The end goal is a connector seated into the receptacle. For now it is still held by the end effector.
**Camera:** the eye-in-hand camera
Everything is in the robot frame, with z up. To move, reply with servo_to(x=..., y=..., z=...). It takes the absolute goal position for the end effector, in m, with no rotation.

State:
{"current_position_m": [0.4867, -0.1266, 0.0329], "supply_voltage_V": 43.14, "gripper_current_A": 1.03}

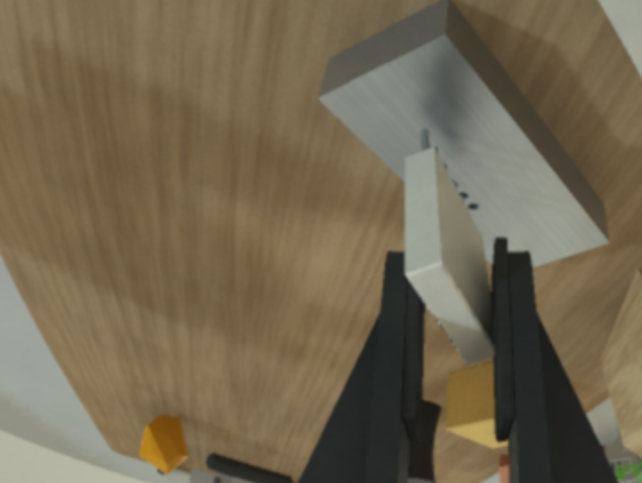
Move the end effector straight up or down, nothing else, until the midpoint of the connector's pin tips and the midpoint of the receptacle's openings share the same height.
servo_to(x=0.4867, y=-0.1266, z=0.0297)
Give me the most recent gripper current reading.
1.03 A
